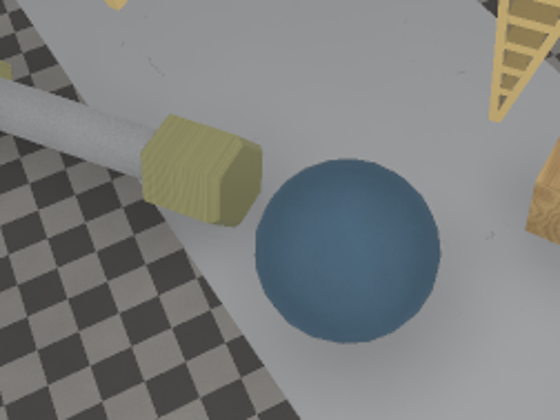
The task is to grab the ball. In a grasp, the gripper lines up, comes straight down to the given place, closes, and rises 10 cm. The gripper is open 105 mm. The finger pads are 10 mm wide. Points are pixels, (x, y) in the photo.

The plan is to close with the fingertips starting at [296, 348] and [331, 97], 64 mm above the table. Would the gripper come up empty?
Yes.
